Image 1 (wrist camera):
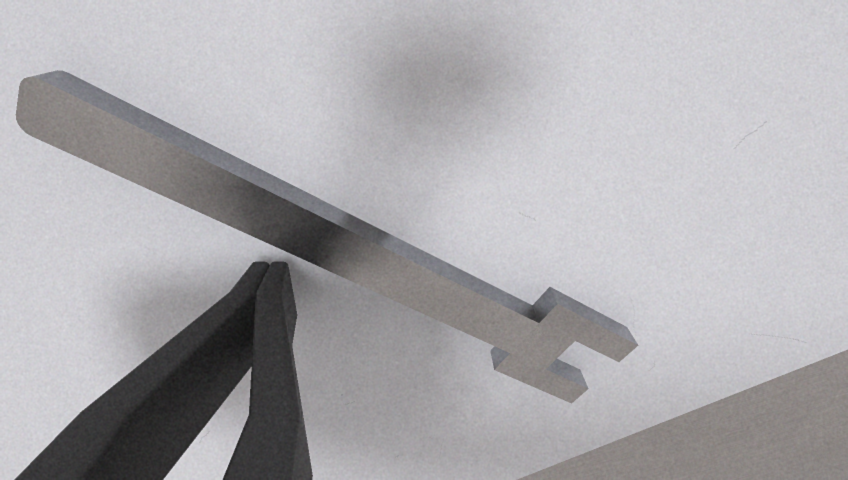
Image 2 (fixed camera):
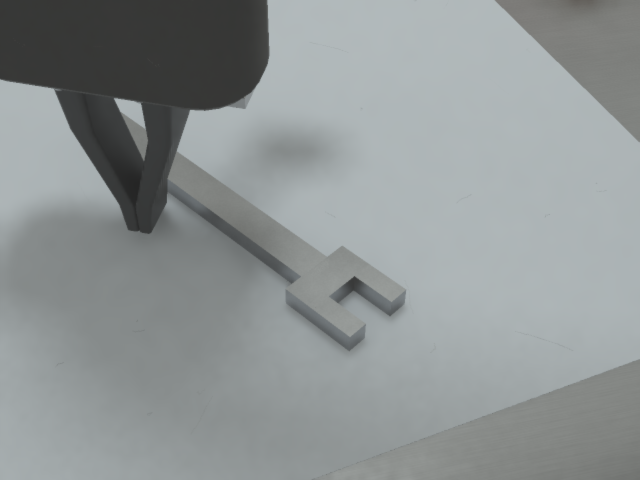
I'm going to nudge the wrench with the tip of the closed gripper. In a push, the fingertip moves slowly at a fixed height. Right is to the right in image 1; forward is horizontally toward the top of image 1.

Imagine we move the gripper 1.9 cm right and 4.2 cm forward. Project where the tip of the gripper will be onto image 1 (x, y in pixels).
[315, 175]

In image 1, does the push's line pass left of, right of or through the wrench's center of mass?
Left of it

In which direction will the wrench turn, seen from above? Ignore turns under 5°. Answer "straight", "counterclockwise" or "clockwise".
clockwise

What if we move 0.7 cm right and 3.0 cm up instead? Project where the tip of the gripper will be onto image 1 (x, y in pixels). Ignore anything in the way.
[269, 357]

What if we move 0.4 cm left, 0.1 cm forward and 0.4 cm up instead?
[259, 294]

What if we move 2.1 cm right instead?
[337, 290]

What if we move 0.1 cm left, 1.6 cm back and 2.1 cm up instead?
[262, 372]

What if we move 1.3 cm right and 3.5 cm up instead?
[286, 370]
